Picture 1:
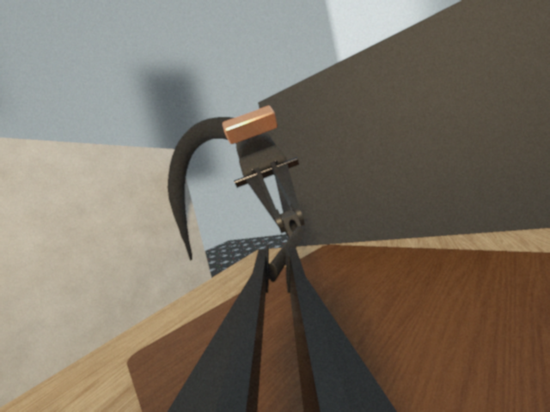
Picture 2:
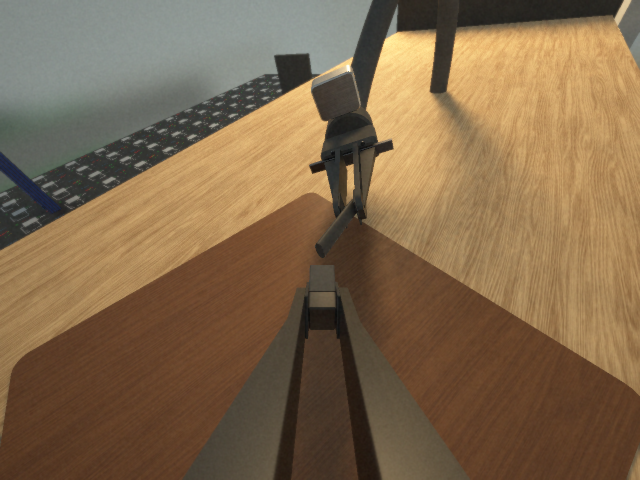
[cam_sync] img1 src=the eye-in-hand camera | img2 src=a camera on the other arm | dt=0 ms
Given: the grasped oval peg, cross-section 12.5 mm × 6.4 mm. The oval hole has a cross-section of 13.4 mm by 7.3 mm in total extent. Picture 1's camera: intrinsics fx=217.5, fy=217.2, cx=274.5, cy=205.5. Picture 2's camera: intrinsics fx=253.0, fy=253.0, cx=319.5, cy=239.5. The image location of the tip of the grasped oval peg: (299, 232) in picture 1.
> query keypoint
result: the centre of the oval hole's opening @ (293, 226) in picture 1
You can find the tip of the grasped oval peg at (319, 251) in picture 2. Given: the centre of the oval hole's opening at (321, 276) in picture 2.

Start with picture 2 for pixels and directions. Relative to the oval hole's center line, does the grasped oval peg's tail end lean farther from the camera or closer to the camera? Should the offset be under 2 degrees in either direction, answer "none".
none

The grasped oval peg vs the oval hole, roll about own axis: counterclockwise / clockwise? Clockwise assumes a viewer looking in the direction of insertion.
clockwise

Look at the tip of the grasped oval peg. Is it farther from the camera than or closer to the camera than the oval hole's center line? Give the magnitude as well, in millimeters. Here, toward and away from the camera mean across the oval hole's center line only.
farther, 1 mm

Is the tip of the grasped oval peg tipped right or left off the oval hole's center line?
left

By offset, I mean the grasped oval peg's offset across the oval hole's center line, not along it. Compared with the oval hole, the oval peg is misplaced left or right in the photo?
Left

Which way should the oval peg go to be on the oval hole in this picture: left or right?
right

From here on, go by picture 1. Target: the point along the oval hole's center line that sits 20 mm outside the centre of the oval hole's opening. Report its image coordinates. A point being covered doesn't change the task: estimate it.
(297, 231)

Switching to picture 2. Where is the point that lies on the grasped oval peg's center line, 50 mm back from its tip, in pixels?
(349, 212)

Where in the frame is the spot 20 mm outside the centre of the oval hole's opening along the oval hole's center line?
(321, 252)

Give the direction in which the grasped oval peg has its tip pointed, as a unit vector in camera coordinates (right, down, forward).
[-0.46, 0.58, -0.67]

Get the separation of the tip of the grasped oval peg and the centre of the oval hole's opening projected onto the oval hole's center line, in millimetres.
22 mm

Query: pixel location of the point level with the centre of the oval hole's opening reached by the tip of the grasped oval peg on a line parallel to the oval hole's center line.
(319, 277)

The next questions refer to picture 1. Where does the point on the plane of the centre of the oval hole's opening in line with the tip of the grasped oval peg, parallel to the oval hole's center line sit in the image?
(295, 226)

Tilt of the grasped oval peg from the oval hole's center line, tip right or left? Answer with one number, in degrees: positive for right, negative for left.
26

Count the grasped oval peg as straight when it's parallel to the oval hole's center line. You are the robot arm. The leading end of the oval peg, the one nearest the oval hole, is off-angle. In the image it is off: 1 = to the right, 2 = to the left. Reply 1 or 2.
1
